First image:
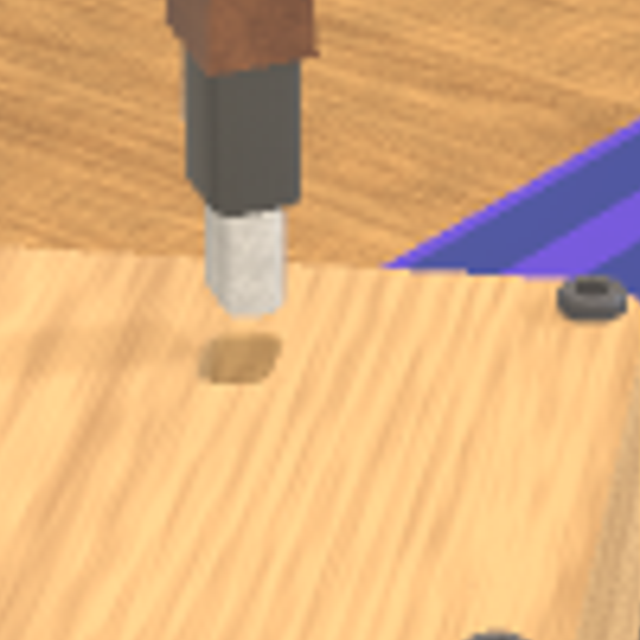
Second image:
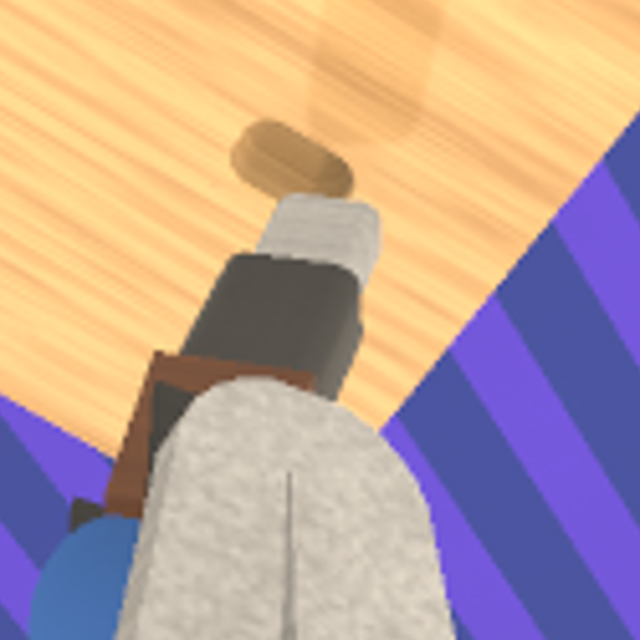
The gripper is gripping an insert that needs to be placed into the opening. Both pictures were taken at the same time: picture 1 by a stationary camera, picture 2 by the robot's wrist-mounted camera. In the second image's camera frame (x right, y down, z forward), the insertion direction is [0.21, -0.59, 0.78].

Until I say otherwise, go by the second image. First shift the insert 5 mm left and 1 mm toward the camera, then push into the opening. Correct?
Not yet. Tilt the insert's back end 3.2° right, pivoting on its tip. Roll it 30.9° clockwise, as seen from its back end. Then make that move, and slide it straight in.

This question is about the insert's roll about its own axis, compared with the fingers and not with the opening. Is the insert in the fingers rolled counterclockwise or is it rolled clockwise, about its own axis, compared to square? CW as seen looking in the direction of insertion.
Counterclockwise

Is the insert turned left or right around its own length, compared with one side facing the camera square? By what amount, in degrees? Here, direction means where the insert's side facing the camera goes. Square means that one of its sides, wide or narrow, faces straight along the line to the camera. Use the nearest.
22.2° left
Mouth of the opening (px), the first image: [238, 356]
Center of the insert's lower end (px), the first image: [244, 294]
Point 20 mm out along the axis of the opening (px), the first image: [230, 159]
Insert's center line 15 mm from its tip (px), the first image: [242, 150]
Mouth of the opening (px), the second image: [290, 171]
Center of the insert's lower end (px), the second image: [330, 225]
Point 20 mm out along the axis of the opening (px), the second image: [233, 309]
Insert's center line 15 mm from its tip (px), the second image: [280, 331]
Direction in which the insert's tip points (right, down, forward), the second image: [0.26, -0.59, 0.77]
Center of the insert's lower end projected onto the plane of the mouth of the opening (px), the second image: [340, 199]
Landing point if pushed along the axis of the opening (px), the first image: [245, 333]

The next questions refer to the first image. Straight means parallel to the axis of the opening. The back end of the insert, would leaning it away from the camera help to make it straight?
Yes

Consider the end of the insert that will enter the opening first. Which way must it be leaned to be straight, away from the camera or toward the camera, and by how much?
Toward the camera, 3.2°

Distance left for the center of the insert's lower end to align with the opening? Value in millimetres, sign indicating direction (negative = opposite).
1

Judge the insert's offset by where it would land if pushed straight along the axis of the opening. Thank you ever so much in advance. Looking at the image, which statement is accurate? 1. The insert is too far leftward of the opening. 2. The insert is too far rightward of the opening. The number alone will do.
2
